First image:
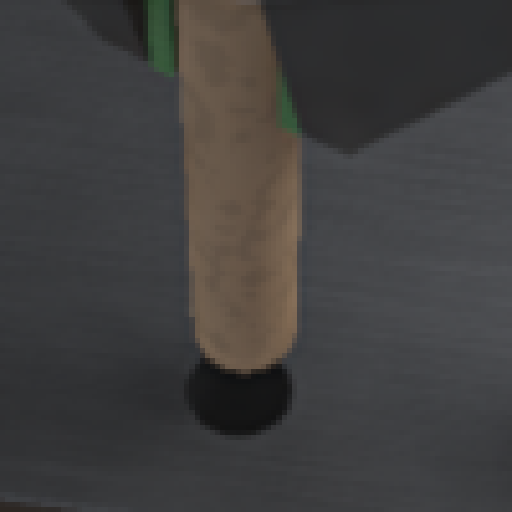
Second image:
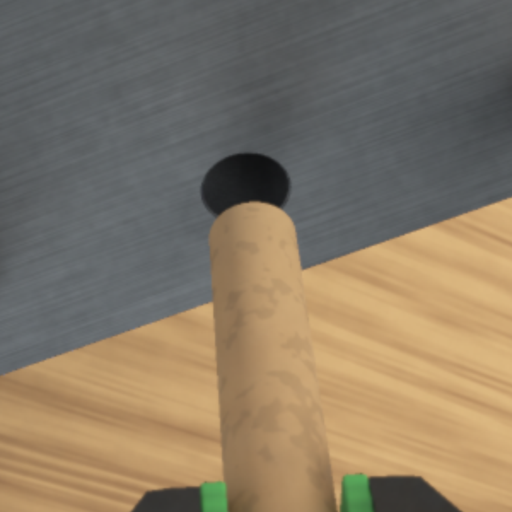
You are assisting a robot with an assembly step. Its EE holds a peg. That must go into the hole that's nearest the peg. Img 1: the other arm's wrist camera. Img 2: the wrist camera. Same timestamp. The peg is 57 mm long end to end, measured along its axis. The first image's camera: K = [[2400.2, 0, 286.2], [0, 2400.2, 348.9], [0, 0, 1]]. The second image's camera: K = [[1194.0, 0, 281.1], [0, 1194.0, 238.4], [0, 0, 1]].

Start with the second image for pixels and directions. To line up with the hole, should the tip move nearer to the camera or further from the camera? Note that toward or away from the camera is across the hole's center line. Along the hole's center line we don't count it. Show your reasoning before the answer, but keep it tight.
The second image: tip at [252, 237], hole at [246, 189]
The first image: tip at [245, 325], hole at [238, 388]
Let g be the gap along the axis, d the offset away from the second image's camera, and s the offset to the right in the second image
s ≈ 0.0 mm
In the second image it looks 4.4 mm out along the axis: 0.6 g + 0.8 d = 4.4
In the first image it looks 5.0 mm out along the axis: 0.47 g - 0.81 d - 0.36 s = 5.0
Solving: g = 8.8 mm, d = -1.1 mm
So: further

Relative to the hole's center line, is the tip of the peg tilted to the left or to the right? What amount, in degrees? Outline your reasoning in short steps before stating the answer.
Tip at [252, 237]
30 mm back along its center line: [279, 489]
If it were straight, that would be at [285, 488]
The difference has a component of 6.0 px to the left
At about 13.52 px/mm, that's 6.0 / 13.52 = 0.4 mm
Its back end leans asin(0.4 / 30) = 1° that way, so its tip points to the right
So: right, 1°
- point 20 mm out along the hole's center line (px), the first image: [239, 263]
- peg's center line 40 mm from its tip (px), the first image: [240, 17]
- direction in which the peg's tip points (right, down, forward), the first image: [-0.01, 0.49, 0.87]
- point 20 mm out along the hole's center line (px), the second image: [263, 326]
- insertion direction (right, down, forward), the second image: [-0.10, -0.62, 0.78]
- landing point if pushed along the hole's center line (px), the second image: [245, 181]
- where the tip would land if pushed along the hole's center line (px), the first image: [244, 378]
